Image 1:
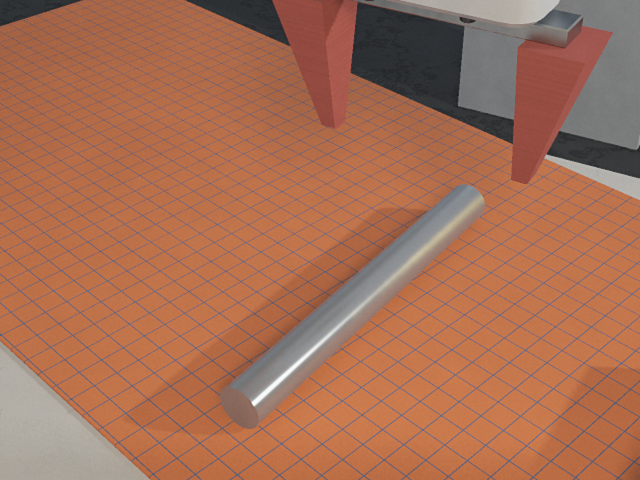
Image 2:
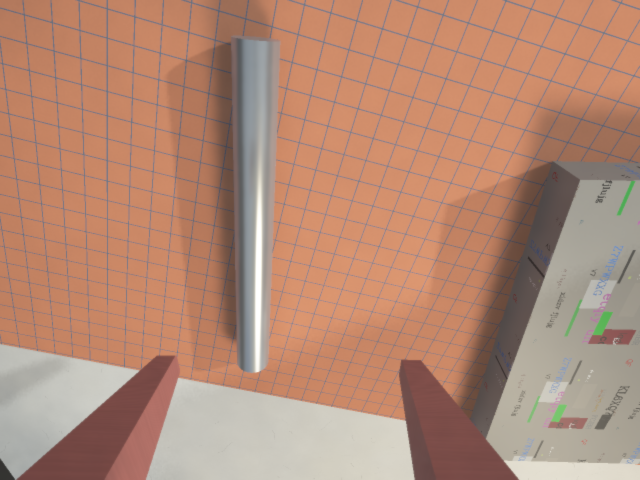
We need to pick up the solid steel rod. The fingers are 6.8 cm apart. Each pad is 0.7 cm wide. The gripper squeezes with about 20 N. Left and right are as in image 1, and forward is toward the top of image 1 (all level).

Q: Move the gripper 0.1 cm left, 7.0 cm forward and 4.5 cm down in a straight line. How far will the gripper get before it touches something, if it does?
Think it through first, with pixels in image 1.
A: Path of the gripper's tip: (424, 150) to (402, 159)
Height above the table: 8.3 cm to 3.8 cm
Nothing is in the way.
Answer: All the way
